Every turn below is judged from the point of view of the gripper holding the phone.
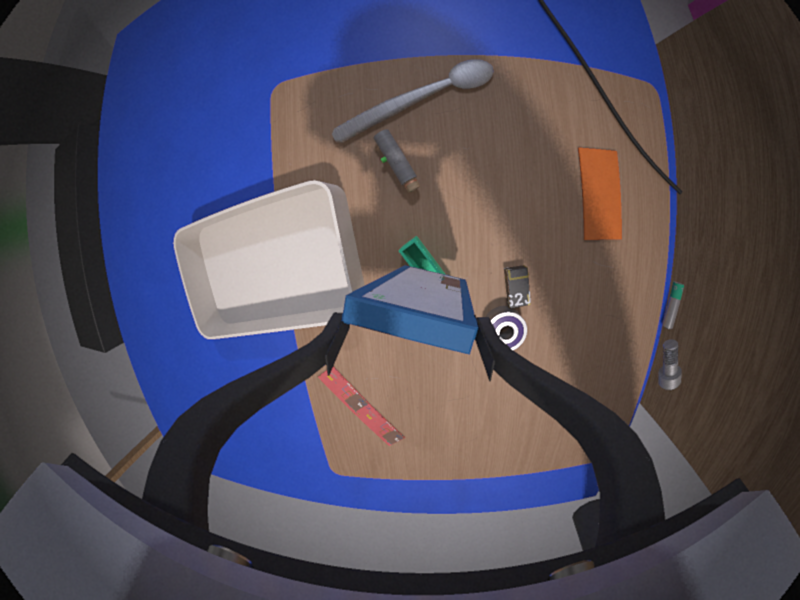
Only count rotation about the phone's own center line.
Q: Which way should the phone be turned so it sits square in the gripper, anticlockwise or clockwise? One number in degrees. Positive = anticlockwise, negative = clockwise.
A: 10
